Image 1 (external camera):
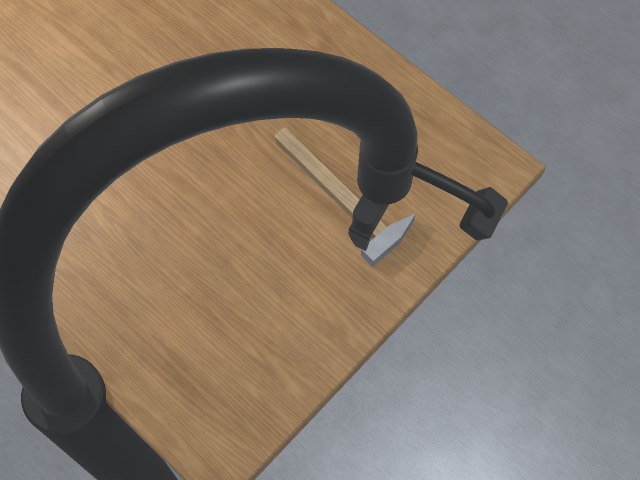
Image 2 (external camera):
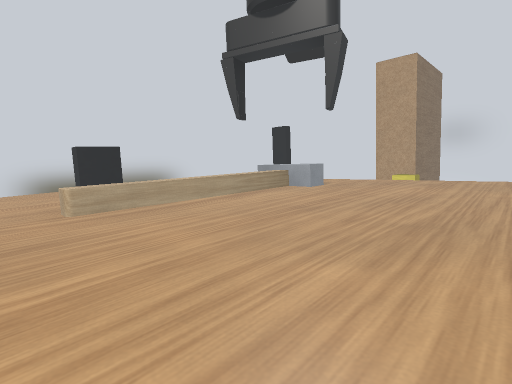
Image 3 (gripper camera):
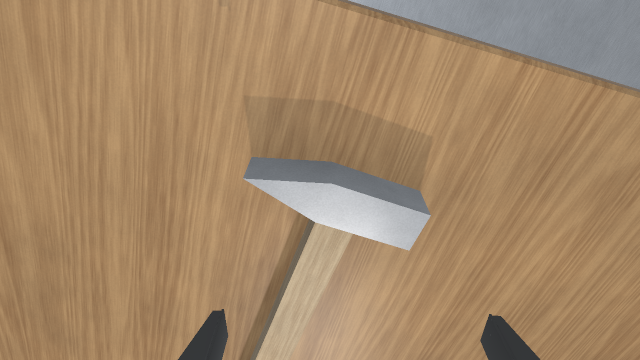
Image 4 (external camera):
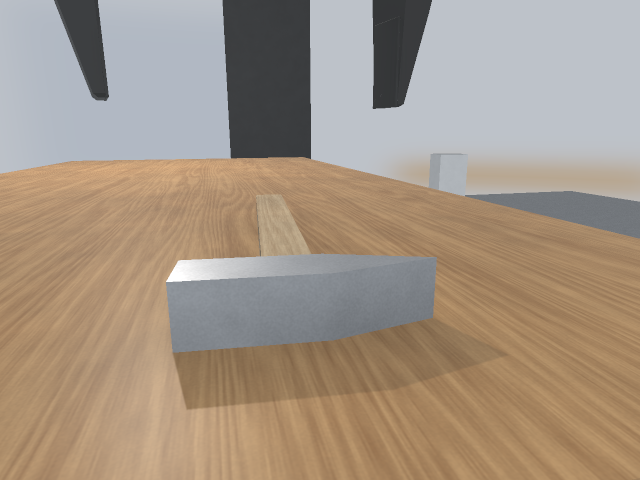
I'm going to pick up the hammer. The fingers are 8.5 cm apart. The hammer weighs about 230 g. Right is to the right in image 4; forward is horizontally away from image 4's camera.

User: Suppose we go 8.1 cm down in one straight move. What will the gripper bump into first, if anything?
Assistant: The table
